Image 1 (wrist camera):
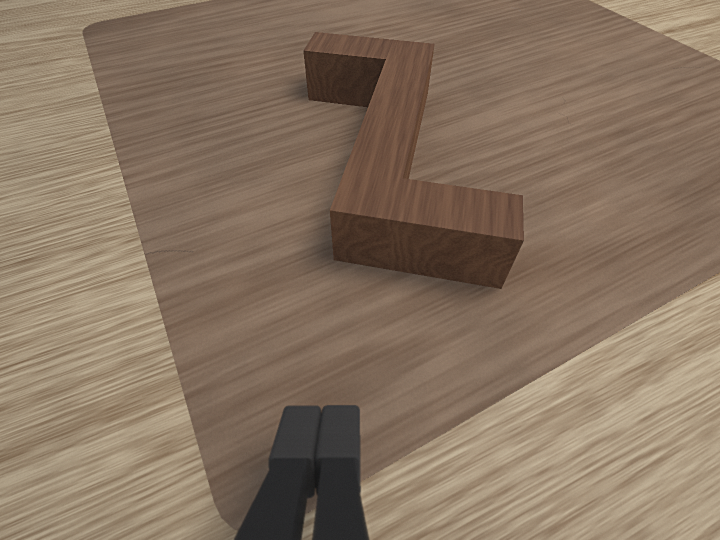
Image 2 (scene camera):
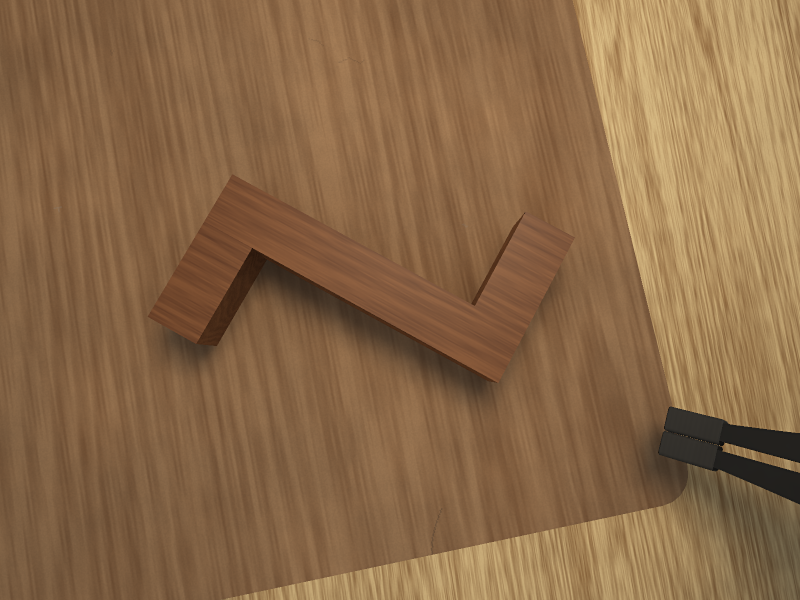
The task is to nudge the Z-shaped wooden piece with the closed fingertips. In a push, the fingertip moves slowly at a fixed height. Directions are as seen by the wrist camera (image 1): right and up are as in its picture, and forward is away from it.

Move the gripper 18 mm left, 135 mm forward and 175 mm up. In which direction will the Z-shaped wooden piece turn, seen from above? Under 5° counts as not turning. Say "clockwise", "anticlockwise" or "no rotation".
clockwise

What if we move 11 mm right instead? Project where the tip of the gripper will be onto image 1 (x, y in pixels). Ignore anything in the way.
(362, 423)

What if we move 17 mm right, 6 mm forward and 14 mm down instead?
(383, 464)
